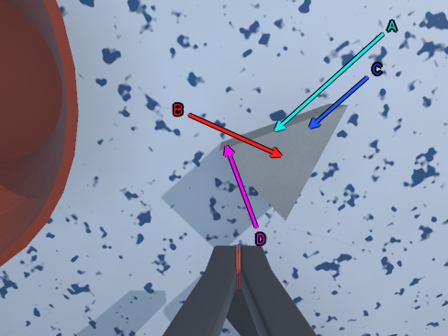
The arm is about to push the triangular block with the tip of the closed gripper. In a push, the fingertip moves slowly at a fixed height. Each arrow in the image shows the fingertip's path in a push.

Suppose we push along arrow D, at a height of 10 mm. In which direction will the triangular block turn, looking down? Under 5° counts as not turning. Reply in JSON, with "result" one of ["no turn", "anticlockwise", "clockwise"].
{"result": "clockwise"}
